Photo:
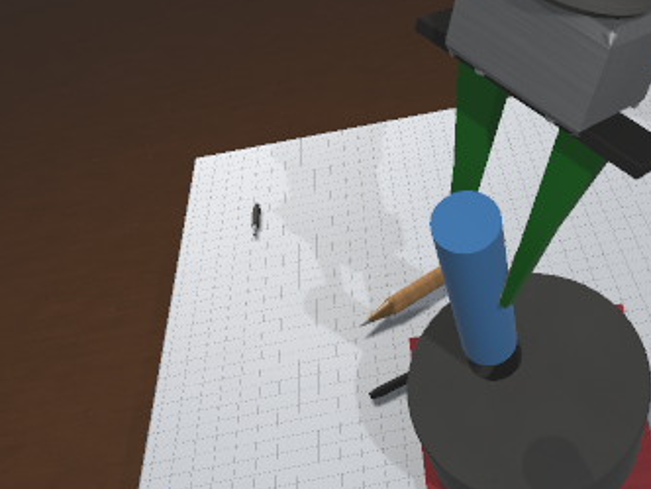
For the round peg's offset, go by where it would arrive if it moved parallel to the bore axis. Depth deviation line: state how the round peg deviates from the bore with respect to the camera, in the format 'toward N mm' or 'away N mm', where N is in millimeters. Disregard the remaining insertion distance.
away 1.9 mm
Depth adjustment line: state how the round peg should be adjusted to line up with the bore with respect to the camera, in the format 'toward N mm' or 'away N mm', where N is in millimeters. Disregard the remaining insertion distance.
toward 1.9 mm
